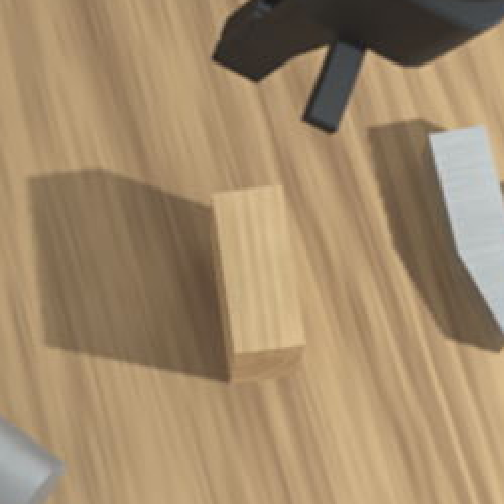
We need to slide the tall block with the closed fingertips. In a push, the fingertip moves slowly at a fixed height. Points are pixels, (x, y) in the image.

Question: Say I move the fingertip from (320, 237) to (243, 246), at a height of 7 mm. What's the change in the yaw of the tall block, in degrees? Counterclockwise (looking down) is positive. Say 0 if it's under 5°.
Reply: 35
